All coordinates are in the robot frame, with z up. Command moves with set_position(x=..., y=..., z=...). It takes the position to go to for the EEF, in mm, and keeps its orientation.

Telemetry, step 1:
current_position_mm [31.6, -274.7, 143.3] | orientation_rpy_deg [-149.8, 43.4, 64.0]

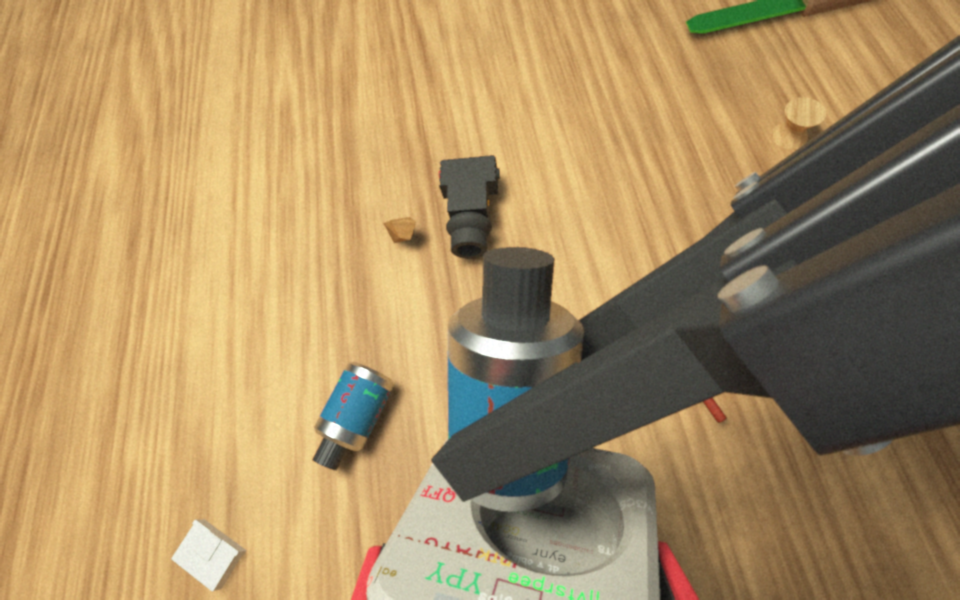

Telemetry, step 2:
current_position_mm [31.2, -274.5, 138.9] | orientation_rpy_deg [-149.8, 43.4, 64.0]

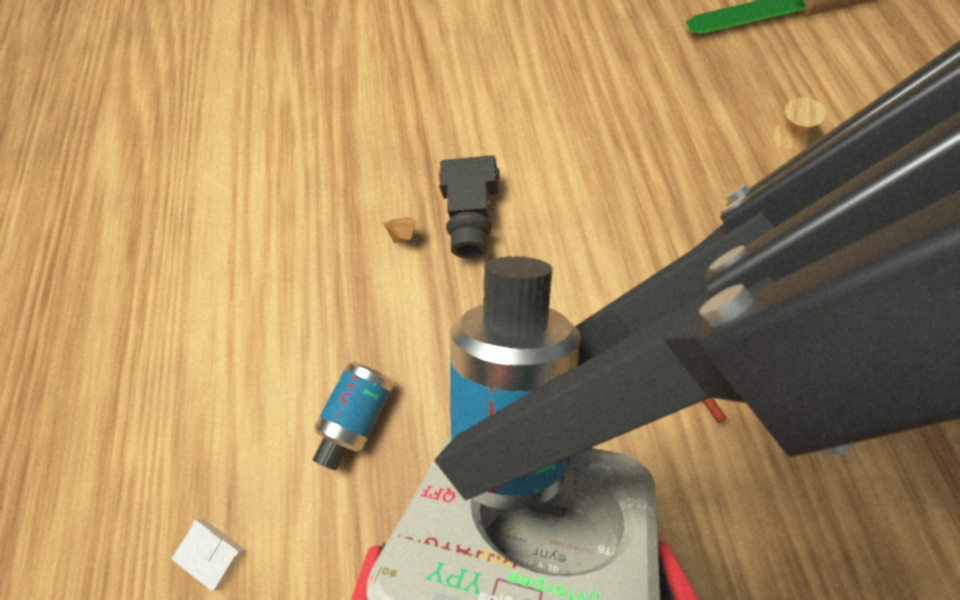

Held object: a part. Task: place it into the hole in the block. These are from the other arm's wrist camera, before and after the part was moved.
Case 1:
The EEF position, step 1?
[31.6, -274.7, 143.3]
